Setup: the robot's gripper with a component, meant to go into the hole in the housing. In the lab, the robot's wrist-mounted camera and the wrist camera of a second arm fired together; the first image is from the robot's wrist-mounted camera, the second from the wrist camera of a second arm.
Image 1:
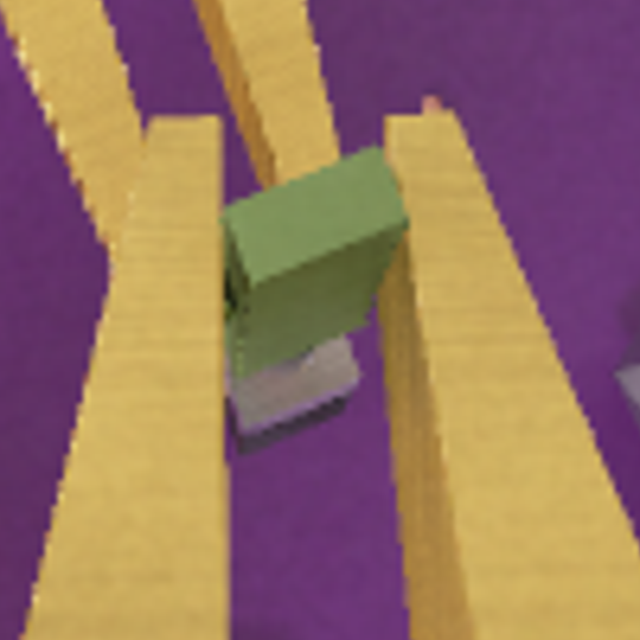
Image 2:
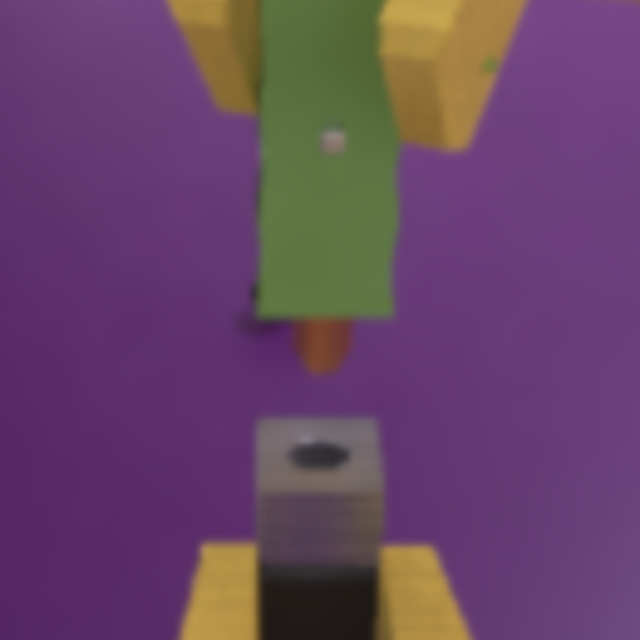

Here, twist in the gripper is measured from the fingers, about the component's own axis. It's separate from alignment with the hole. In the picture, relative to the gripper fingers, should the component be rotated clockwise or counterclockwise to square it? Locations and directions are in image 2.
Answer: It should be rotated clockwise.
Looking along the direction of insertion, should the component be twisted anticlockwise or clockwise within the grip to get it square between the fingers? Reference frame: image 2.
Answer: clockwise
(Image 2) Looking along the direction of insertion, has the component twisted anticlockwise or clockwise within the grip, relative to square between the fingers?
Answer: anticlockwise
